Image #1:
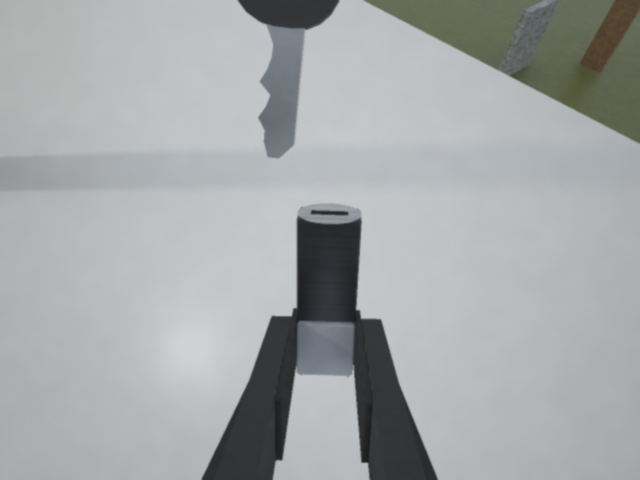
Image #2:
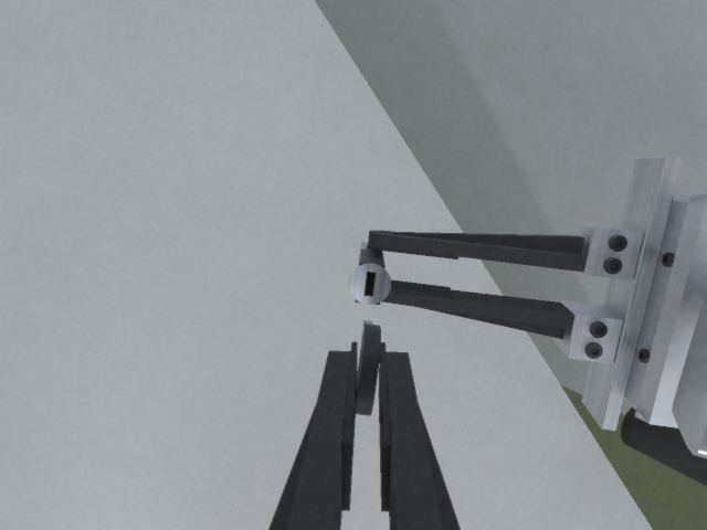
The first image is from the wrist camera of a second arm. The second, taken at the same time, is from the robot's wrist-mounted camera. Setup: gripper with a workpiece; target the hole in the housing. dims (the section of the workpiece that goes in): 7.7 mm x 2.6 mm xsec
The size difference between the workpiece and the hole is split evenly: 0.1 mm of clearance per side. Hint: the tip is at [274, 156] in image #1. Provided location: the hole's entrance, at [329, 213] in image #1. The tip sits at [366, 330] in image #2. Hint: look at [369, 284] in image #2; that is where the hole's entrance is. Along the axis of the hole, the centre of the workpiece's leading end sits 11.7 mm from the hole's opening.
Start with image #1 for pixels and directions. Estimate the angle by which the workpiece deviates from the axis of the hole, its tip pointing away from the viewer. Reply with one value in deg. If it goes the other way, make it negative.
0
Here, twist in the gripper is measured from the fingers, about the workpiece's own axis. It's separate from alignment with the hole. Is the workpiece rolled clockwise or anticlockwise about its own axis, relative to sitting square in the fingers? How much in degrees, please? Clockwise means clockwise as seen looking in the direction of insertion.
clockwise, 6 degrees
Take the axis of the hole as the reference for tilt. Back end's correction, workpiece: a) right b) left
b
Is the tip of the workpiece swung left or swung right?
It's swung left.
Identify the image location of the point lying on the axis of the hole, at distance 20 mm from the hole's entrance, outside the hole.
[332, 115]
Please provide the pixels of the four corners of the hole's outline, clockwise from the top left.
[311, 210], [348, 211], [348, 215], [310, 214]
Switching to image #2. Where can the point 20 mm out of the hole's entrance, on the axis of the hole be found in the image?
[370, 302]
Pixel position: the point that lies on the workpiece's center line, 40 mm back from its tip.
[367, 378]
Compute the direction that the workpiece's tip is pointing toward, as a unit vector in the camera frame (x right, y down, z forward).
[-0.01, -0.13, 0.99]
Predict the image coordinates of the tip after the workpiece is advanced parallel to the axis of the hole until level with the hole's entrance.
[366, 318]
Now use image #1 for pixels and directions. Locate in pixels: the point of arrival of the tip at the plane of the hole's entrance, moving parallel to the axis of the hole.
[275, 211]
